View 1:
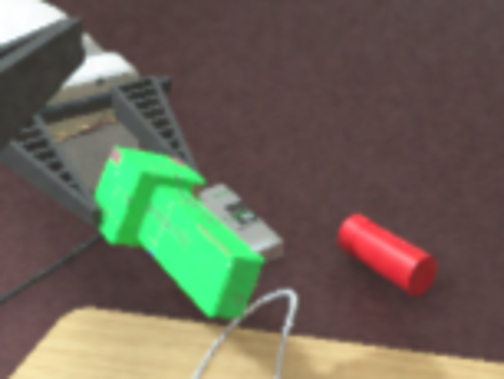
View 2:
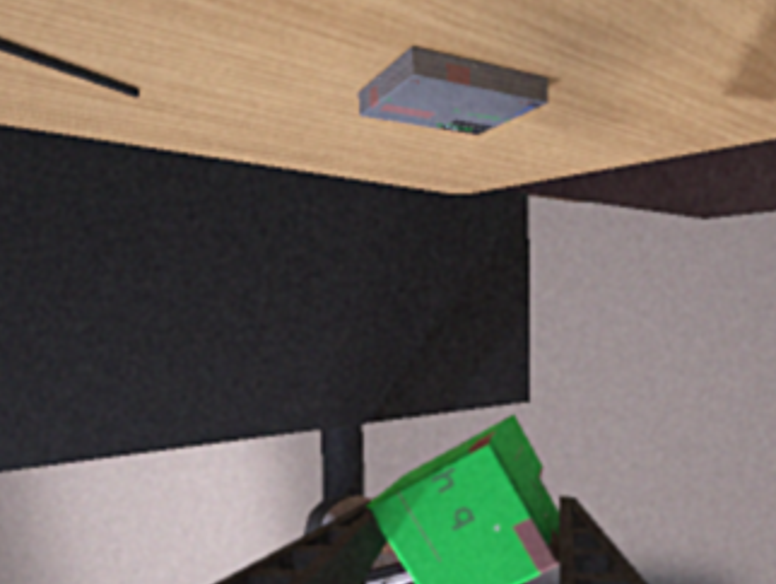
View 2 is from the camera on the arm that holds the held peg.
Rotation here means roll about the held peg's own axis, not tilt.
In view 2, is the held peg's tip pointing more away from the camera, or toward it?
Away
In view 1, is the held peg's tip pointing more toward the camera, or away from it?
Toward
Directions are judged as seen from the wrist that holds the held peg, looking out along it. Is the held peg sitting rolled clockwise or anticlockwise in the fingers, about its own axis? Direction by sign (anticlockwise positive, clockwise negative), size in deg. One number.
29
